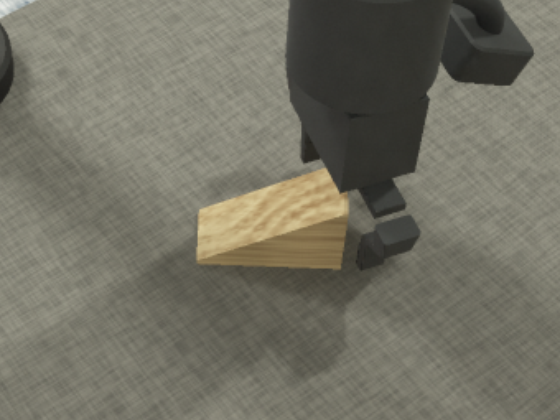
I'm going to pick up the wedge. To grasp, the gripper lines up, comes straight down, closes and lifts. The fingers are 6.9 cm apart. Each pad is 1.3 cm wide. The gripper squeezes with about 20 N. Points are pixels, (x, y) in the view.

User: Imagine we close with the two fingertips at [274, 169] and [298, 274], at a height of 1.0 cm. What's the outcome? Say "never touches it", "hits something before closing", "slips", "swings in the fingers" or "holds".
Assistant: holds
